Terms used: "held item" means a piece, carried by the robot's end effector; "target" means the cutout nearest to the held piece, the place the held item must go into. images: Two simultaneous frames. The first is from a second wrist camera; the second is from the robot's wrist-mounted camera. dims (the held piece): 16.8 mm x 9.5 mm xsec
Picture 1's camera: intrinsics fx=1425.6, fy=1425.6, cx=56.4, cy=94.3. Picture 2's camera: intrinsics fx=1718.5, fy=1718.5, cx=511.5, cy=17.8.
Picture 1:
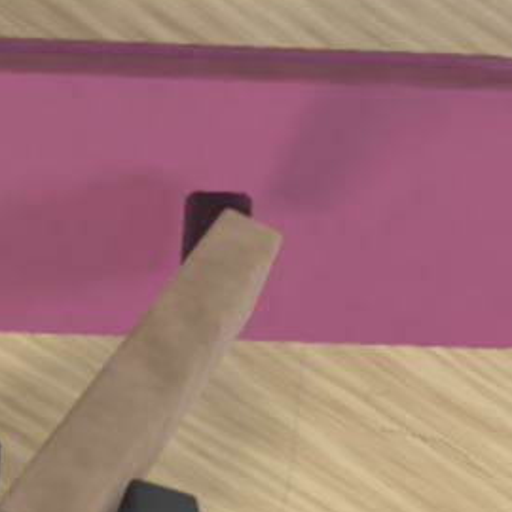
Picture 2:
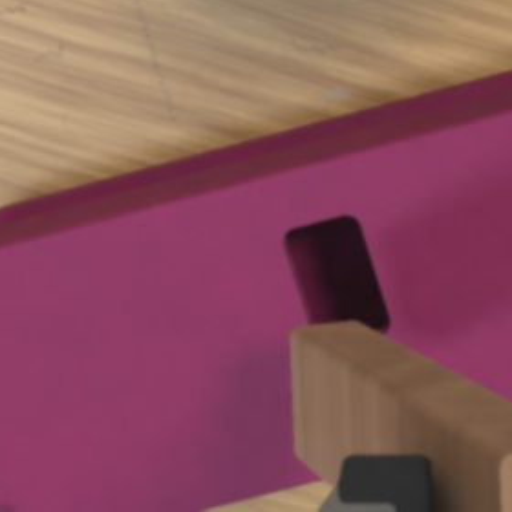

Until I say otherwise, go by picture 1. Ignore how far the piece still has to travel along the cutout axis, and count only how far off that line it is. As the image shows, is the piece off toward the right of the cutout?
Yes
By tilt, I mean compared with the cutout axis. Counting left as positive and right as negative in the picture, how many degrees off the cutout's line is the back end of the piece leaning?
26°
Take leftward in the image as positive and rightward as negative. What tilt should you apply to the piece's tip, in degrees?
26°
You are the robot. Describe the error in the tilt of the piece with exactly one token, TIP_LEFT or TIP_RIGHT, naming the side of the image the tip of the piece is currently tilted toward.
TIP_RIGHT
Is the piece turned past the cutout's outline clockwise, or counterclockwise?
clockwise
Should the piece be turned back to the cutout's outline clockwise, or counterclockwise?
counterclockwise
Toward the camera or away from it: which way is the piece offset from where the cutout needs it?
Toward
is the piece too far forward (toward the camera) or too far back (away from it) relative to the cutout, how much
too far forward, 5.4 mm
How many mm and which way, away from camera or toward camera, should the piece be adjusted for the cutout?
5.4 mm away from the camera.
